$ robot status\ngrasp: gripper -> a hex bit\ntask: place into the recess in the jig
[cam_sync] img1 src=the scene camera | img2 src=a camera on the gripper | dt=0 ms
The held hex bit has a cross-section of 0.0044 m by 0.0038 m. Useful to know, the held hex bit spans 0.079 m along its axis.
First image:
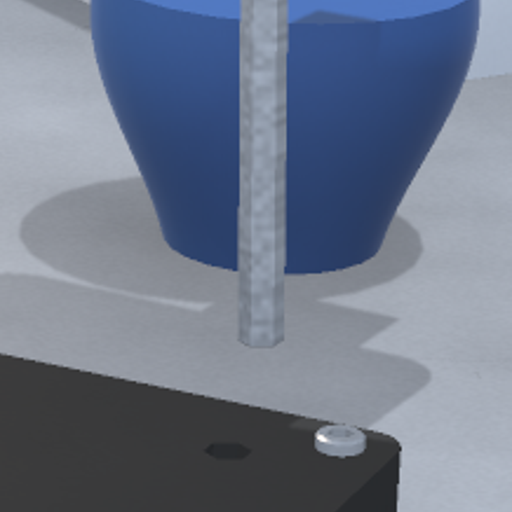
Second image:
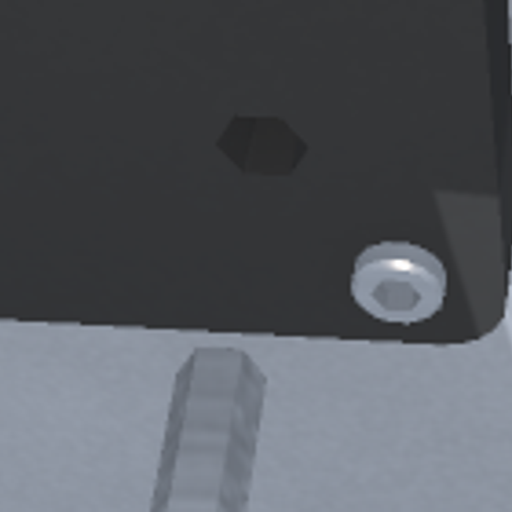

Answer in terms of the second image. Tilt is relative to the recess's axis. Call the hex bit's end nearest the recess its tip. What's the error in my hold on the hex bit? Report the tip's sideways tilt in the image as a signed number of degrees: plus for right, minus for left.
-2°
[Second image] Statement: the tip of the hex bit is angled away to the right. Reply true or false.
false
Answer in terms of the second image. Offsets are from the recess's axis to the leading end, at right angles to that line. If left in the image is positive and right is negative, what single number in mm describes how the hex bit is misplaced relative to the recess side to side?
-0.6 mm
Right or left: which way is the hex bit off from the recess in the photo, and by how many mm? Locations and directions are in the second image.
Right, 0.6 mm
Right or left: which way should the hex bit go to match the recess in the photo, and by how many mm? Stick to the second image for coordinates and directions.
Left, 0.6 mm
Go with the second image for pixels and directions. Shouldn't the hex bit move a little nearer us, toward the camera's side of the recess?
Yes
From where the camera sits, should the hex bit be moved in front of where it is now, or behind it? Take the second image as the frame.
in front
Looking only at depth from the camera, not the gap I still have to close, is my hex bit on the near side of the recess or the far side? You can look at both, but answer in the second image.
It's on the far side.
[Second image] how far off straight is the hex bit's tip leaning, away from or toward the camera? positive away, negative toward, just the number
+5°
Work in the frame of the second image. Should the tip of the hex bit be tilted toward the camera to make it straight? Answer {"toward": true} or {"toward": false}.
{"toward": true}
